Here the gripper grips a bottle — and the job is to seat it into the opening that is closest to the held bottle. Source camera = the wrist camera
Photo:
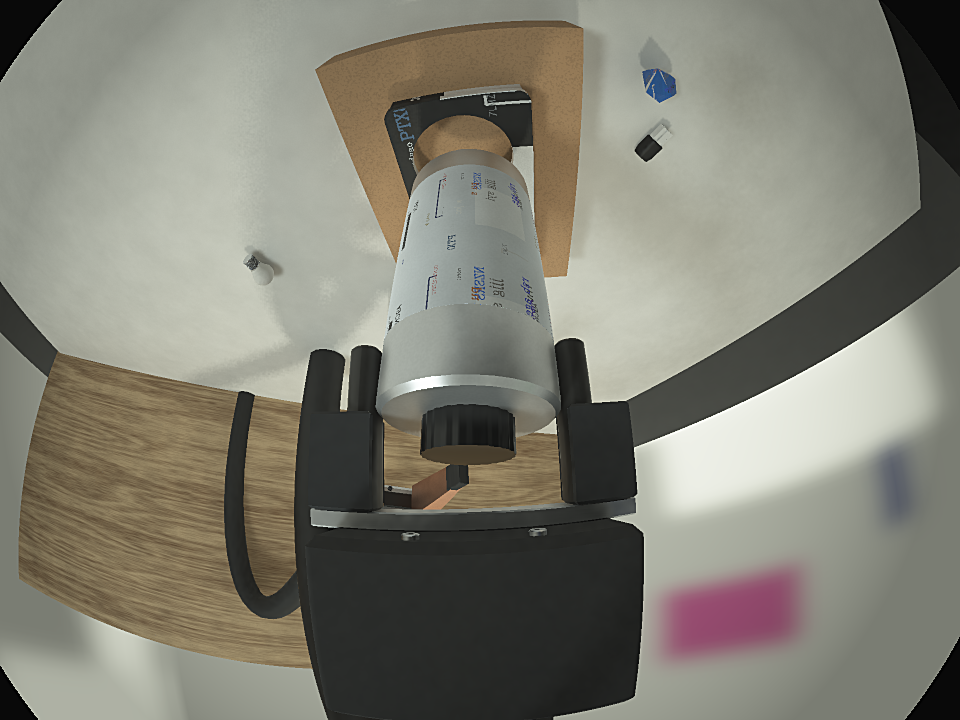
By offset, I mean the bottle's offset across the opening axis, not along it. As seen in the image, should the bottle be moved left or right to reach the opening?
Left

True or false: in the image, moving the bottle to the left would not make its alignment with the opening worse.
True

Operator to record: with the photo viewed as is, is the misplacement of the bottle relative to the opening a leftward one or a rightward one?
Rightward

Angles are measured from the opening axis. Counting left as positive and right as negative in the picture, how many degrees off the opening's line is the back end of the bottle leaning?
2.0°

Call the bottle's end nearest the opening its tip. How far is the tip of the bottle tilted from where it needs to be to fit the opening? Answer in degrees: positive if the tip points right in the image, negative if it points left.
+2.0°

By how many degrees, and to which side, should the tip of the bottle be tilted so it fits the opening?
2.0° to the left
